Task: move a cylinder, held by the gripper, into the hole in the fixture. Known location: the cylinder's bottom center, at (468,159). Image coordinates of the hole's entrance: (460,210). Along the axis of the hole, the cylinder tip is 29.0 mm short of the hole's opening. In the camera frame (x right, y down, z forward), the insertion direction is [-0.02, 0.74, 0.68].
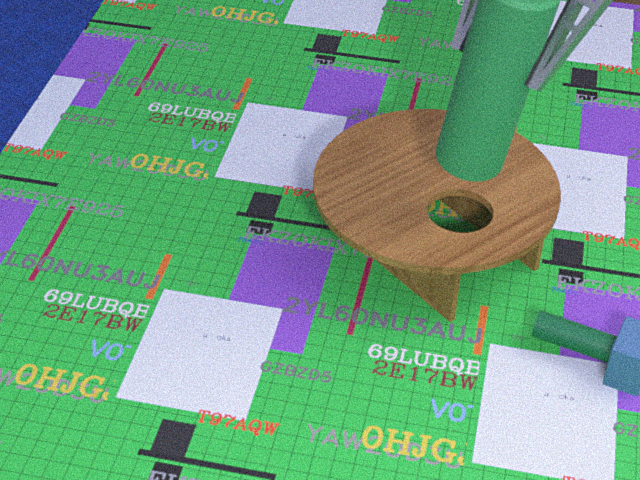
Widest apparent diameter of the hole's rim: 67 px
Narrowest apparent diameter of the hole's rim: 43 px
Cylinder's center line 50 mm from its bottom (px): (495,74)
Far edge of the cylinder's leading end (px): (471,139)
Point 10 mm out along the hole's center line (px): (462,193)
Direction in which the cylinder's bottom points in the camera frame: [-0.13, 0.65, 0.75]
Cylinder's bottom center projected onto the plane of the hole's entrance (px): (462,209)
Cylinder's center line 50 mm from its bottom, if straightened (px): (480,64)
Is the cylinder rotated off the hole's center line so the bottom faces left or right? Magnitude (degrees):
Left, 7 deg
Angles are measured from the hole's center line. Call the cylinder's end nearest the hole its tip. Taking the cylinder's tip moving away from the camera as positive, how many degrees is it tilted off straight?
5°
